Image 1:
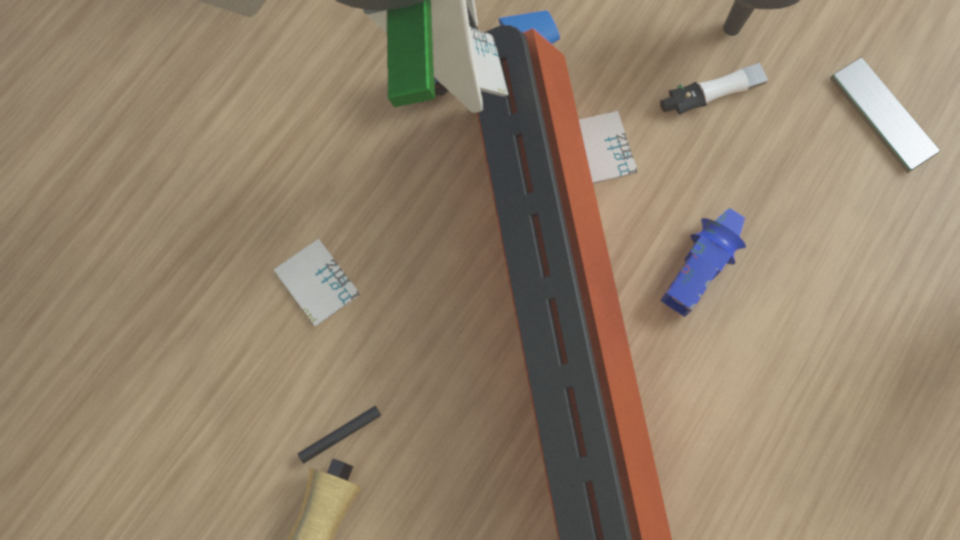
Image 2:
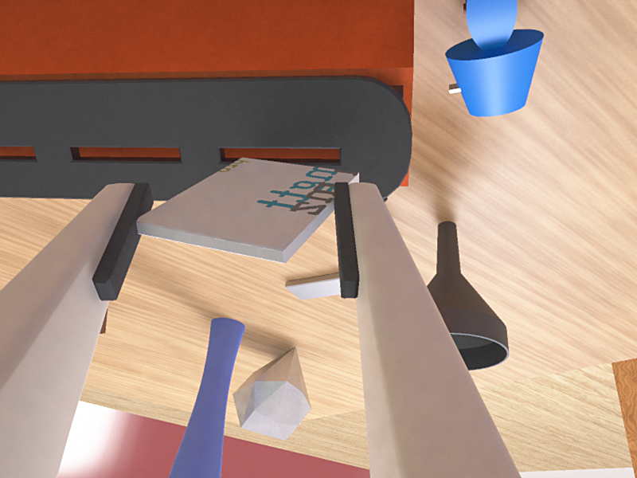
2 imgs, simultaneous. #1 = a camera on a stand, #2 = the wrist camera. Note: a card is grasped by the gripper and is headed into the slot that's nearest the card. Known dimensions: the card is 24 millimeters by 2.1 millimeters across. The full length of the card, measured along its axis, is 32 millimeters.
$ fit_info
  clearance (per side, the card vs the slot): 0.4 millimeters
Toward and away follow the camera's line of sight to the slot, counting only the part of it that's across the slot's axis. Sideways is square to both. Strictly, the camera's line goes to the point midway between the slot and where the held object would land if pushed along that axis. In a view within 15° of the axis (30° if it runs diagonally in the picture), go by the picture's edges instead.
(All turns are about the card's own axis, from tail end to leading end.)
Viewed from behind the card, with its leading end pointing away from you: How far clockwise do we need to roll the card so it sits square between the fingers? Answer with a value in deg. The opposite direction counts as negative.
0
